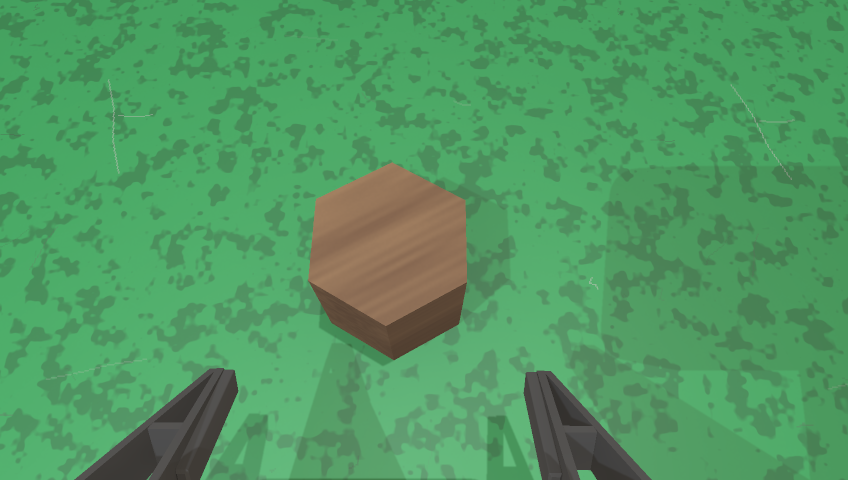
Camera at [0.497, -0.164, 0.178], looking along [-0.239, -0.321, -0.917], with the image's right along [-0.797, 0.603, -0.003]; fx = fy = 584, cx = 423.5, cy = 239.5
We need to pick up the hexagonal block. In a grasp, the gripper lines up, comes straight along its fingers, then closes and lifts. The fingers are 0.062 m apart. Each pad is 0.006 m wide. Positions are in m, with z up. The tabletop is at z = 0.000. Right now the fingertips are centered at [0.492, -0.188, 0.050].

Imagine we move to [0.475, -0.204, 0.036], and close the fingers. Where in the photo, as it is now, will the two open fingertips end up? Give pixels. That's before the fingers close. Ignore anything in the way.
[278, 298] and [522, 300]

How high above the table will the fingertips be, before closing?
0.036 m

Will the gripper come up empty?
Yes.

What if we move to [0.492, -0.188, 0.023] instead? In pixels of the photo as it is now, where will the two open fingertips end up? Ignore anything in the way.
[268, 398] and [508, 400]

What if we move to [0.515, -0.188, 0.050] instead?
[135, 446] and [435, 449]

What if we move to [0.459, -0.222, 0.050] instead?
[281, 188] and [530, 189]

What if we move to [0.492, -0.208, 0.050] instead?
[193, 309] and [466, 311]

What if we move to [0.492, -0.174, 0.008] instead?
[308, 448] and [534, 450]
